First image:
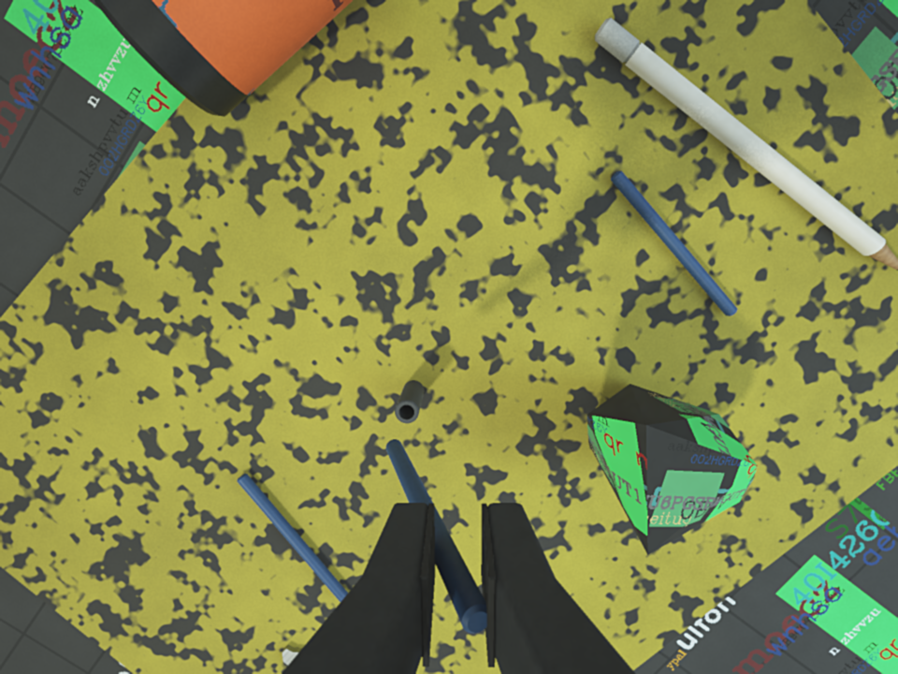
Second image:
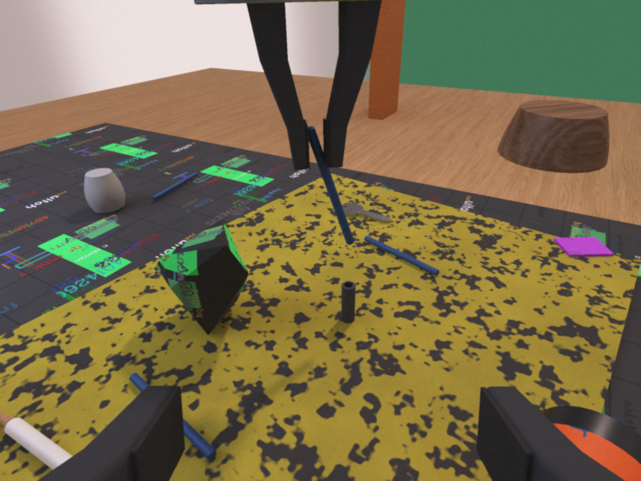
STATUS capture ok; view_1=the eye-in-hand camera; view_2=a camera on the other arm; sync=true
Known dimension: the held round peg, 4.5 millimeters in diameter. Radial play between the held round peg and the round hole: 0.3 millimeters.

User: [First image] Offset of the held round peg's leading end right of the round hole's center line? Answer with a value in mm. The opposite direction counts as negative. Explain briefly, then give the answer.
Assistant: Tip at (393, 446), round hole at (406, 412)
Gap along the axis ≈ 27.8 mm
Pushed straight in, it lands at (404, 412)
Its miss has a component of 1.9 px left
Scale that way ≈ 3.02 px/mm
Offset = 1.9 / 3.02 = 0.6 mm
=> -0.6
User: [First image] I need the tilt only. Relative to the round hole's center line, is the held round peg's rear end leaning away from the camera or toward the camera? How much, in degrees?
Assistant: toward, 6 deg
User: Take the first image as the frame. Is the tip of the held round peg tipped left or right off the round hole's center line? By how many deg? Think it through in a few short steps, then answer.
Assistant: Tip at (393, 446)
50 mm back along its center line: (445, 553)
If it were straight, that would be at (354, 564)
The difference has a component of 83.4 px right
At about 5.84 px/mm, that's 83.4 / 5.84 = 14.3 mm
Its rear end leans asin(14.3 / 50) = 17° that way, so its tip points left
=> left, 17 deg
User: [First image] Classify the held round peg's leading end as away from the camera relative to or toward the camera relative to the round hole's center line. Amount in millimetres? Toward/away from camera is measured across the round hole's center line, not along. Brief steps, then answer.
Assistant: The first image: tip at (393, 446), round hole at (406, 412)
The second image: tip at (350, 242), round hole at (348, 284)
Let g be the gap along the axis, d the offset away from the first image's camera, and s the offset to the right in the first image
s ≈ -0.6 mm
In the first image it looks 9.7 mm out along the axis: 0.34 g + 0.94 d + 0.01 s = 9.7
In the second image it looks 22.3 mm out along the axis: 0.8 g + 0.6 d + 0.08 s = 22.3
Solving: g = 27.7 mm, d = 0.3 mm
=> away, 0.3 mm
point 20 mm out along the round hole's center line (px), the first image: (399, 435)
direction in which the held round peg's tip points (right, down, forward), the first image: [-0.29, -0.15, 0.95]
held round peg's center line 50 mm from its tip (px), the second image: (321, 160)
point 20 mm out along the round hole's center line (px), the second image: (349, 255)
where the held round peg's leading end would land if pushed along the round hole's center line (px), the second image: (349, 284)
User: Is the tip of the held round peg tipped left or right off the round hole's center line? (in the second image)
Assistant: right
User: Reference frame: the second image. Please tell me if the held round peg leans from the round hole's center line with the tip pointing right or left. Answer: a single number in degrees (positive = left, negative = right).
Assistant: -17
